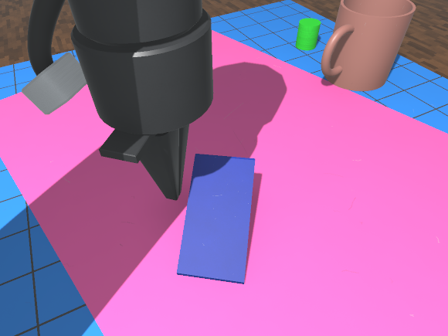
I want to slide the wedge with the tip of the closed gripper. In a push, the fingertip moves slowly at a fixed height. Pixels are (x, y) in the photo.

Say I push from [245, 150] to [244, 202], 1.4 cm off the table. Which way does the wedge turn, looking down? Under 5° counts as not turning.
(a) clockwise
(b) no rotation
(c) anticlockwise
a
